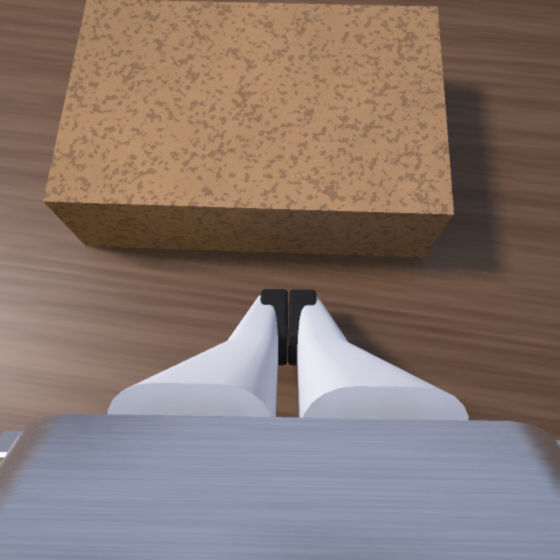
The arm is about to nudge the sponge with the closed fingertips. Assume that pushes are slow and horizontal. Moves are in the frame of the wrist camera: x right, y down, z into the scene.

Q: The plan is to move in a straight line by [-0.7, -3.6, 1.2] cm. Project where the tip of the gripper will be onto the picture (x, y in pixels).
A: [264, 186]

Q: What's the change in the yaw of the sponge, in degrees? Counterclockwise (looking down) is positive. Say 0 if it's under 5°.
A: 0
